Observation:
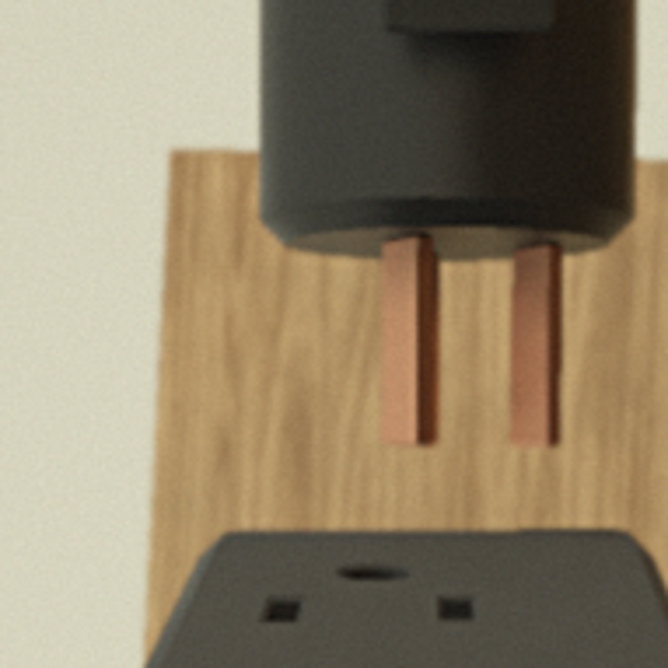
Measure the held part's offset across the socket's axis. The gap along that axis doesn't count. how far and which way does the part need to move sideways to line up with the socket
5.9 mm left
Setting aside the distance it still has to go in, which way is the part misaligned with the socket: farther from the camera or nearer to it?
Farther
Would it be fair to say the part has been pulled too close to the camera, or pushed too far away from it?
pushed
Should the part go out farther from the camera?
No
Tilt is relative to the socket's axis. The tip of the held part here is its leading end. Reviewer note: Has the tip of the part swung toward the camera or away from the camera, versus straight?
The tip has swung 10.6° toward the camera.
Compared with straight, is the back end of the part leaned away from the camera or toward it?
Away from the camera
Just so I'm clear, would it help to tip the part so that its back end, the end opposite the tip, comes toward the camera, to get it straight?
Yes
